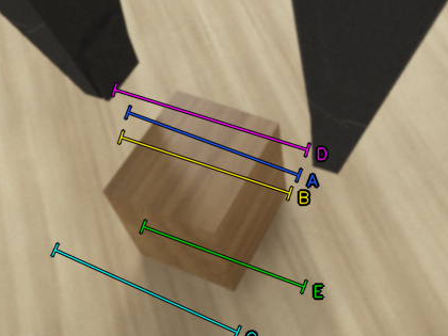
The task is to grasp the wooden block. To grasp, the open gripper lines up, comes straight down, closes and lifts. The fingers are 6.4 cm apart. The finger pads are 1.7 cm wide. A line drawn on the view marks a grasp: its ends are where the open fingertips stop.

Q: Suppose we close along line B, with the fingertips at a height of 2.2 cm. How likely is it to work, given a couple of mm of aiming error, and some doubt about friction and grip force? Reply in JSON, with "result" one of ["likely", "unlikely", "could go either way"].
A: {"result": "likely"}
